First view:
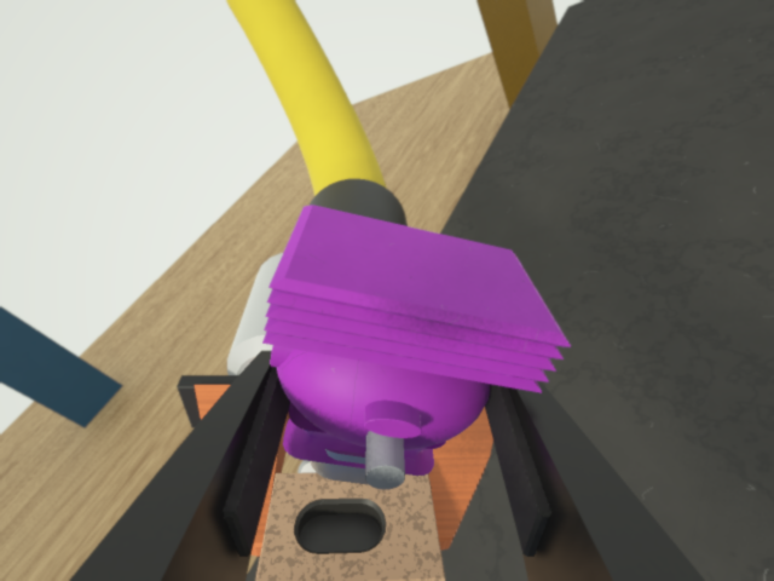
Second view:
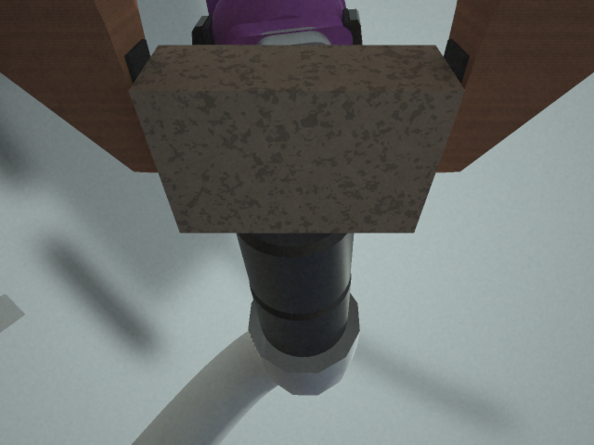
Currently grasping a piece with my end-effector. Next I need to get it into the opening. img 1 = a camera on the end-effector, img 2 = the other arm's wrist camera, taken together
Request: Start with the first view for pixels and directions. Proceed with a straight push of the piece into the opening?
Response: Not yet. Tilt the piece's back end 10° left, pivoting on its tip. Twist it 3° counterclockwise, as seen from its back end. Move the piece 3.3 mm left and 1.2 mm farther from the camera. Then guide it straight in.

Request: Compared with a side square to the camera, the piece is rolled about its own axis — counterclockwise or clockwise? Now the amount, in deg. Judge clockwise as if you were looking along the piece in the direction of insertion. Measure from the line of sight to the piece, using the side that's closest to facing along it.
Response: Counterclockwise, 13°

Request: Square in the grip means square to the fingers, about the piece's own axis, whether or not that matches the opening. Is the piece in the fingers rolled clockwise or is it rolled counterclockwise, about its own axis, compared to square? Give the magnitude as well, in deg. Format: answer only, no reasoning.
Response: Counterclockwise, 1°
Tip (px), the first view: (355, 460)
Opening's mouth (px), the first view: (340, 524)
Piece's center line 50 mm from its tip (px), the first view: (416, 276)
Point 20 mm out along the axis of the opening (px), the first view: (340, 479)
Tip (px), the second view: (296, 66)
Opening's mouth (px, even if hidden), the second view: (312, 126)
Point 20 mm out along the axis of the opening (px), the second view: (310, 78)
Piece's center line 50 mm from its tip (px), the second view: (270, 5)
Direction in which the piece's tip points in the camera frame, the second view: [0.18, 0.71, -0.68]
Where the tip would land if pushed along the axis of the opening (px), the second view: (296, 131)
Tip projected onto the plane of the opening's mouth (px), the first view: (352, 528)
